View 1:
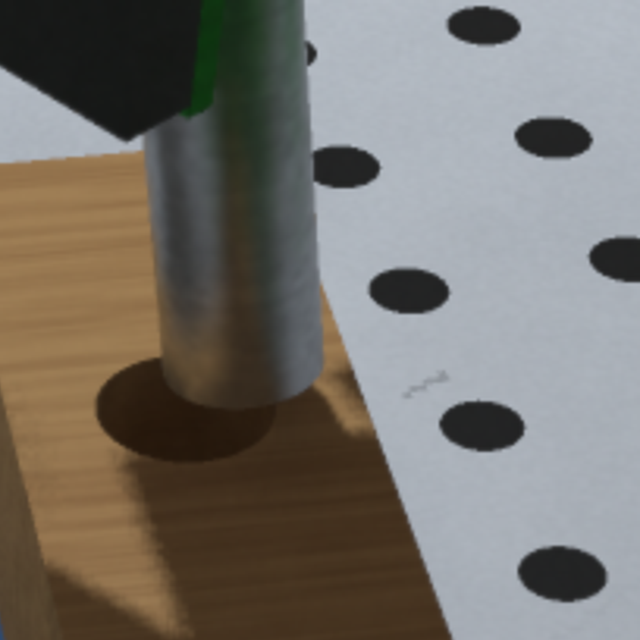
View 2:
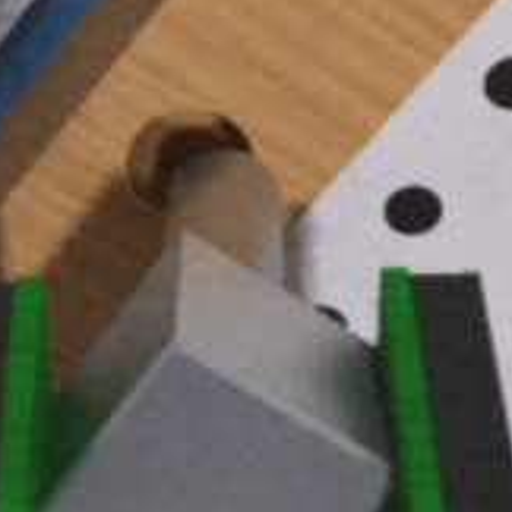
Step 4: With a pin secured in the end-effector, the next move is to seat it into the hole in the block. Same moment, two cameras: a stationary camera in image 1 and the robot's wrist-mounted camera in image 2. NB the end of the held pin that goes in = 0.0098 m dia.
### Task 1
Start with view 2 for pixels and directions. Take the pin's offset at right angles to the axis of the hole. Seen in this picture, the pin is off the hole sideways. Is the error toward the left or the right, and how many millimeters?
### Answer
Toward the right, 2.8 mm
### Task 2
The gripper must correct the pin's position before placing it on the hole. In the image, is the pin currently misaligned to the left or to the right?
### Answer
To the right
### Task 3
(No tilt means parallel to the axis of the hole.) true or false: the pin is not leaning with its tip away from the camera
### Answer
false
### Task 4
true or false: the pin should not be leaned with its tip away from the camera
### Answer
true
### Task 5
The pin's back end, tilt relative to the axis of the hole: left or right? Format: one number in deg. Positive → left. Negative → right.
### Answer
1
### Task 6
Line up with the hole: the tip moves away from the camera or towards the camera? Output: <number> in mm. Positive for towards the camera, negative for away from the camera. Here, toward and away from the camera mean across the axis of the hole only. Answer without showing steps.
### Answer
2.0
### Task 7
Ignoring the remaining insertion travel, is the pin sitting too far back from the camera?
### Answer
Yes.
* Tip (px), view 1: [243, 364]
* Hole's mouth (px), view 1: [185, 407]
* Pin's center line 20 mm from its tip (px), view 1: [222, 68]
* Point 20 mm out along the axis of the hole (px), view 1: [194, 126]
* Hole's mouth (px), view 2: [190, 164]
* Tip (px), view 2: [223, 201]
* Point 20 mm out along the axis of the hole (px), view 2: [188, 295]
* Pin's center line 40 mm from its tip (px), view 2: [215, 452]
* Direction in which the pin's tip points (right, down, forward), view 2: [0.03, -0.43, 0.90]
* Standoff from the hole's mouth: 2.8 mm
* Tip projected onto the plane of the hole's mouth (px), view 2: [223, 184]
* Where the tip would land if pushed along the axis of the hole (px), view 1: [241, 402]
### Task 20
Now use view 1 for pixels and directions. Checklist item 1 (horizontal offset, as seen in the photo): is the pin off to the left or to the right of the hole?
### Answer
Right
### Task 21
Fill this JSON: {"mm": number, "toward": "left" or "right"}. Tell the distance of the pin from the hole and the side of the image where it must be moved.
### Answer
{"mm": 3.4, "toward": "left"}
